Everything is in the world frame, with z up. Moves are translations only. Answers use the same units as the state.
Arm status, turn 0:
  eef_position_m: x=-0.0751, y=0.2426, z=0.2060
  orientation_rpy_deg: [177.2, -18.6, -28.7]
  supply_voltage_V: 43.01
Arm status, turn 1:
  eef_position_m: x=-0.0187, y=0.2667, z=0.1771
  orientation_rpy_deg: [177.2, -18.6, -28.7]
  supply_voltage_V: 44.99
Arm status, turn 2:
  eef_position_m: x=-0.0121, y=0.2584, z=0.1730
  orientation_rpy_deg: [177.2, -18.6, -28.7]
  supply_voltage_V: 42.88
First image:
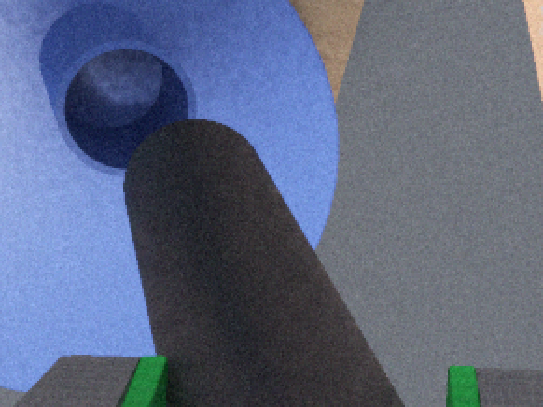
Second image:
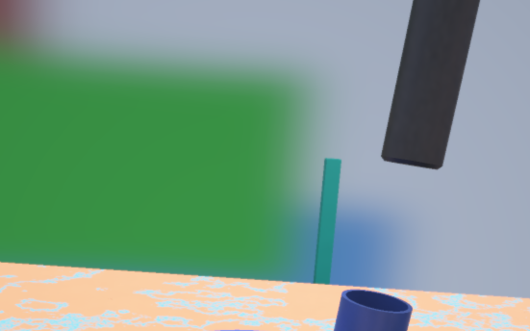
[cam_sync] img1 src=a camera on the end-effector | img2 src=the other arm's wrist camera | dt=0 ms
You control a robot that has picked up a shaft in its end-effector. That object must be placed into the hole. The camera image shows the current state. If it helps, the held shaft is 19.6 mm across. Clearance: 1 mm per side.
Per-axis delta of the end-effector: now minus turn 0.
x=0.0630, y=0.0158, z=-0.0330

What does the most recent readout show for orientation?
[177.2, -18.6, -28.7]
